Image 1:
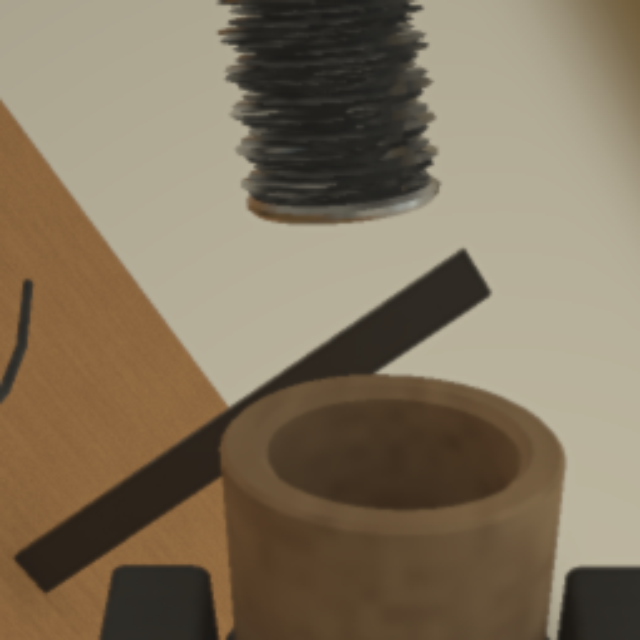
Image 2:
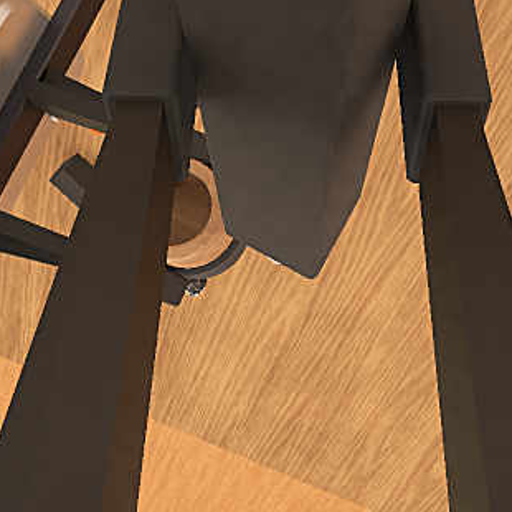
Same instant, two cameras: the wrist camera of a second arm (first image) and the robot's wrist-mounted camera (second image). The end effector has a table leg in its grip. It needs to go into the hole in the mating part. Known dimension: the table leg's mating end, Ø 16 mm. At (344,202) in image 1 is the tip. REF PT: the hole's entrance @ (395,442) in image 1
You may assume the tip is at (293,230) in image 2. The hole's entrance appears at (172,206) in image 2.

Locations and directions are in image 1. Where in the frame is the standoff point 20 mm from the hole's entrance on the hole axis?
(401,116)

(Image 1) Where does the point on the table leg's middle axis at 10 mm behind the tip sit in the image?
(327,61)

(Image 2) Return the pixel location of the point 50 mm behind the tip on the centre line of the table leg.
(296,154)

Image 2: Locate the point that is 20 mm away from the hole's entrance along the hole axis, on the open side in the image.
(147,188)

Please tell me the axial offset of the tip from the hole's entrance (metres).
0.0069 m

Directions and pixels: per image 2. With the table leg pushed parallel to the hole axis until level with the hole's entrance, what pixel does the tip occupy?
(296,235)

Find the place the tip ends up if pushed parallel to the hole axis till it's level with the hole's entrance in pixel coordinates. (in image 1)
(344,289)

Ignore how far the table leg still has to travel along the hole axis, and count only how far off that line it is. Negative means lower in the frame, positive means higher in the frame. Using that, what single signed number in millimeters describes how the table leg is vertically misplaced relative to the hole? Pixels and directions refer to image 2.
-6.4 mm

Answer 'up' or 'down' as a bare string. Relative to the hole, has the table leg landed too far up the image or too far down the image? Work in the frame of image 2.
down

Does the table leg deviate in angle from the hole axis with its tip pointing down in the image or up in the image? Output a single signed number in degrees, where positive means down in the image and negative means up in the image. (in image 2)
5

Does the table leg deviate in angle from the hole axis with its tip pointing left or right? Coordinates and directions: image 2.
left

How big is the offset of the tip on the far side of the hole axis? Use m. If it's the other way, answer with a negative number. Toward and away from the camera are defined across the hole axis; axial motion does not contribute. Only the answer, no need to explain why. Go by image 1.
0.0282
